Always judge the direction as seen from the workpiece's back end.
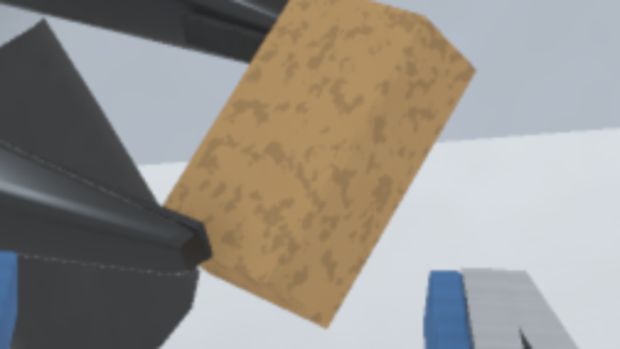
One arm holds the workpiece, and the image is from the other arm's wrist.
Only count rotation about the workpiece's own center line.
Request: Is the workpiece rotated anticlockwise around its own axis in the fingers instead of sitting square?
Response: no
